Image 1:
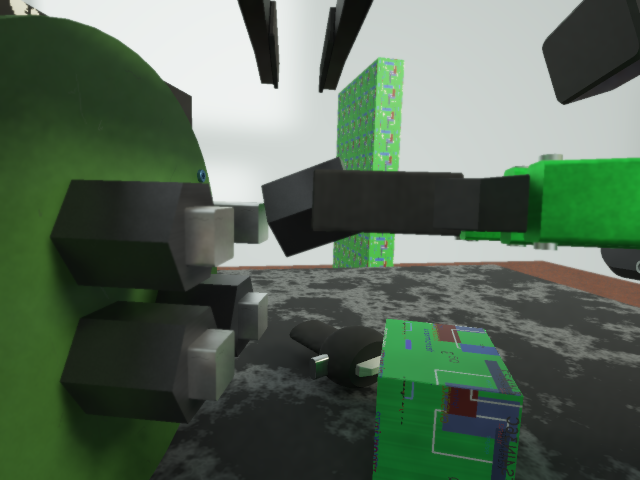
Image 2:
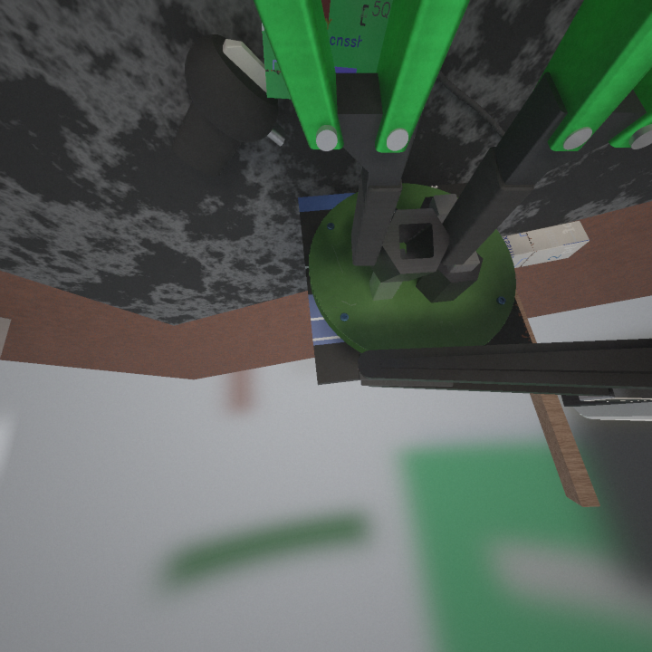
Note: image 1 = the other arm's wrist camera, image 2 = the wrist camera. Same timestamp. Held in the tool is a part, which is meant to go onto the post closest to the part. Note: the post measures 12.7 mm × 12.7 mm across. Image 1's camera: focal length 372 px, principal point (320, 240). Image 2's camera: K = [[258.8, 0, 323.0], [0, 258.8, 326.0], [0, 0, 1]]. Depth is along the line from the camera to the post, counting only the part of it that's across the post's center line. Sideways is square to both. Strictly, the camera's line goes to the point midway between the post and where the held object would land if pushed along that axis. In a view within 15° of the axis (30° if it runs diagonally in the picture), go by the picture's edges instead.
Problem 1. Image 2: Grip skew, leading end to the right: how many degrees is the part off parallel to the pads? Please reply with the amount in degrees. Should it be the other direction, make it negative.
-3
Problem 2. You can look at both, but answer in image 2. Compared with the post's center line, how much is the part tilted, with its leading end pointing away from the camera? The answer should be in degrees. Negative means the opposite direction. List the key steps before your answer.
Leading end at (393, 256)
20 mm back along its center line: (410, 245)
If it were straight, that would be at (406, 228)
The difference has a component of 11.9 px nearer to the camera
At about 2.06 px/mm, that's 11.9 / 2.06 = 5.8 mm
Its rear end leans asin(5.8 / 20) = 17° that way, so its leading end points further from the camera
=> 17
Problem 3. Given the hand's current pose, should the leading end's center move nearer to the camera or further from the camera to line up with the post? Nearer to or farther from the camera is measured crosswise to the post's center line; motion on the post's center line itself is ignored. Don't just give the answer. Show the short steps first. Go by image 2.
Image 2: leading end at (393, 256), post at (394, 260)
Image 1: leading end at (278, 220), post at (263, 222)
Let g be the gap along the axis, d the offset away from image 2's camera, and s the offset to the right in image 2
s ≈ -1.5 mm
In image 2 it looks 1.3 mm out along the axis: 0.59 g + 0.81 d + 0.01 s = 1.3
In image 1 it looks 4.9 mm out along the axis: 0.97 g - 0.11 d - 0.22 s = 4.9
Solving: g = 4.5 mm, d = -1.7 mm
=> Further
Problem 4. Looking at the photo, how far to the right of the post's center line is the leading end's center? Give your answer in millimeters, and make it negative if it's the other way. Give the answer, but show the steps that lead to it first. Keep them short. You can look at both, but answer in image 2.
Leading end at (393, 256), post at (394, 260)
Gap along the axis ≈ 4.5 mm
Pushed straight on, it lands at (390, 262)
Its miss has a component of 3.0 px to the left
Scale that way ≈ 2.04 px/mm
Offset = 3.0 / 2.04 = 1.5 mm
=> -1.5
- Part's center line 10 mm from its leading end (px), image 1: (306, 210)
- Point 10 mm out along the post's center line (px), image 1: (293, 223)
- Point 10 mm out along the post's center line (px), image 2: (400, 248)
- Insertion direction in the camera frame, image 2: [0.00, 0.32, 0.95]
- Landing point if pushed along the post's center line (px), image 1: (265, 220)
